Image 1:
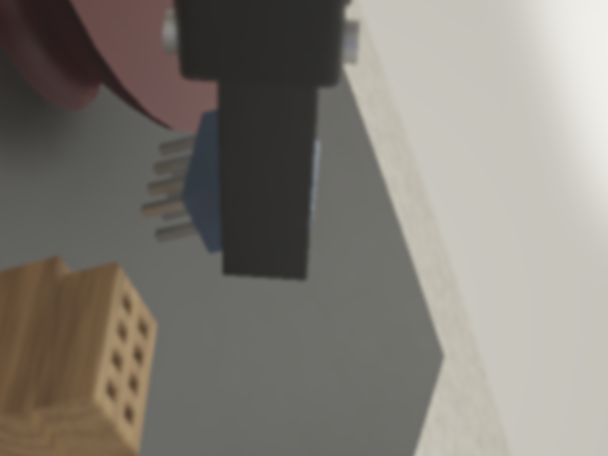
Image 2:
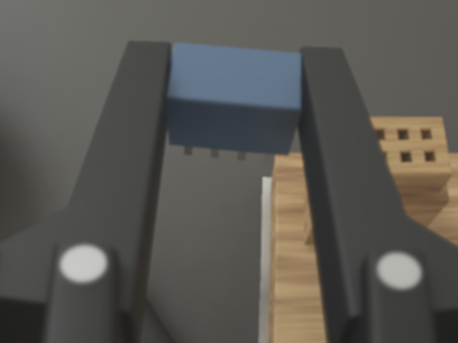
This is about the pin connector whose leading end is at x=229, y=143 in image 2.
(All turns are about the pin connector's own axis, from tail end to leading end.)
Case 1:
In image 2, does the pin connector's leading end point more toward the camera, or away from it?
away
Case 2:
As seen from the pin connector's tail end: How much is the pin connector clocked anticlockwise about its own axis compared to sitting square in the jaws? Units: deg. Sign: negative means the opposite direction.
-4
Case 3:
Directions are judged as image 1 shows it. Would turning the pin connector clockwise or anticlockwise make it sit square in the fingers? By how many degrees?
anticlockwise, 4°
